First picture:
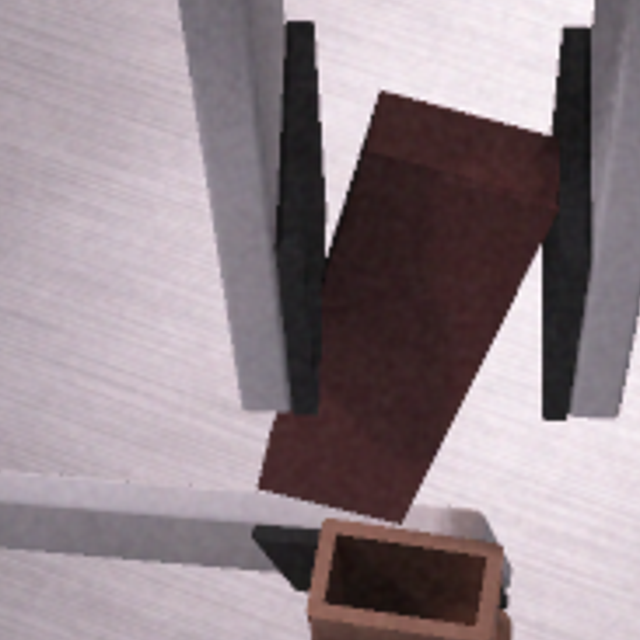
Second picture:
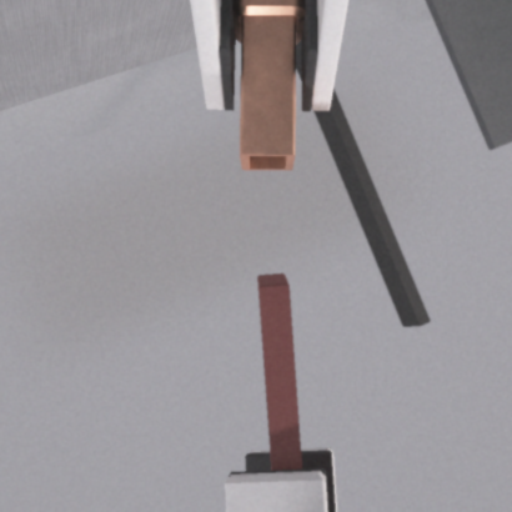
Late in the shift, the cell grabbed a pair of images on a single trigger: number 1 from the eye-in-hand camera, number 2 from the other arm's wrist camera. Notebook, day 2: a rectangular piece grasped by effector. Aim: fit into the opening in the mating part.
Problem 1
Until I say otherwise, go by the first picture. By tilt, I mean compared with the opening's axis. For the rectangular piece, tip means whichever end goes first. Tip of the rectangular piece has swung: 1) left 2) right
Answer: 1

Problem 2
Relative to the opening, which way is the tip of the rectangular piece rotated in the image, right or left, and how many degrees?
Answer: Left, 11 degrees

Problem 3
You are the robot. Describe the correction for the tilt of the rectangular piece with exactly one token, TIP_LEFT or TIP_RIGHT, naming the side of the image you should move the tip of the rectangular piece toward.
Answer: TIP_RIGHT

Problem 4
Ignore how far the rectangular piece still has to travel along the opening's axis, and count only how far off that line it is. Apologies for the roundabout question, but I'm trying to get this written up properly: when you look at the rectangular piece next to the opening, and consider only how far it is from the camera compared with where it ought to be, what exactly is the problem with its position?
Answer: It's too far from the camera

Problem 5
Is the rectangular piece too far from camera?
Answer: Yes

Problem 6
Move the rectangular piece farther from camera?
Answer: No

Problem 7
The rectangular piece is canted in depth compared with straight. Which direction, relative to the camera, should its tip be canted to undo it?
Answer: Away from the camera

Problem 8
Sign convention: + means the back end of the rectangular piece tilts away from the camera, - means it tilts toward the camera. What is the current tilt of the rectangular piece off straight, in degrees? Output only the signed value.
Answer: +2

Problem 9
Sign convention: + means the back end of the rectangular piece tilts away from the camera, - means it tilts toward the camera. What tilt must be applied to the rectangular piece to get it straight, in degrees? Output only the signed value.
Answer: -2

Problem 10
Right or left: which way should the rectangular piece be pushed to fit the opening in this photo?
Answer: It should be pushed to the right.

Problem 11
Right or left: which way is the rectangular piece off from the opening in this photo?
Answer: It's off to the left.

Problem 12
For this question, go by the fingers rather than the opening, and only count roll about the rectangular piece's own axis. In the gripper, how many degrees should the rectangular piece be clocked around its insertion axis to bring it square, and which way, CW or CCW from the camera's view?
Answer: 10° CCW

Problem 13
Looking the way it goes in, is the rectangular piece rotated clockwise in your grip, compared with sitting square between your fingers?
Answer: Yes

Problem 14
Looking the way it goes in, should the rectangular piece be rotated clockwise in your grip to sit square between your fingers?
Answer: No
